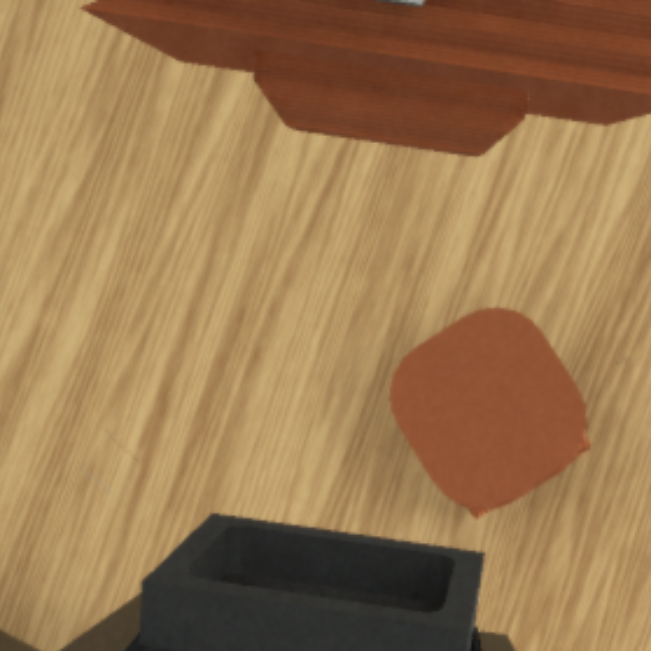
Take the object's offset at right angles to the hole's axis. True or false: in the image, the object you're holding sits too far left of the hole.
False

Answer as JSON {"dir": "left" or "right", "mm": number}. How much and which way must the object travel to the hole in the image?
{"dir": "left", "mm": 1.8}

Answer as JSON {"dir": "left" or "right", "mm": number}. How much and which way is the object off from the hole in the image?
{"dir": "right", "mm": 1.8}

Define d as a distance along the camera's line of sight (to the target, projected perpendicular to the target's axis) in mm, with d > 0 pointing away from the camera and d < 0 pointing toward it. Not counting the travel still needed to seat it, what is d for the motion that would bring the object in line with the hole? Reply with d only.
-3.1

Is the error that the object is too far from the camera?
Yes

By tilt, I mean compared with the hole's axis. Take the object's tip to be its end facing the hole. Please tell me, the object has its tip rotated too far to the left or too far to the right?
Too far to the left.

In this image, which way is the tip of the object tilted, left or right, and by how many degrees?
Left, 2 degrees

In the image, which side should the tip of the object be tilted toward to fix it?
Right
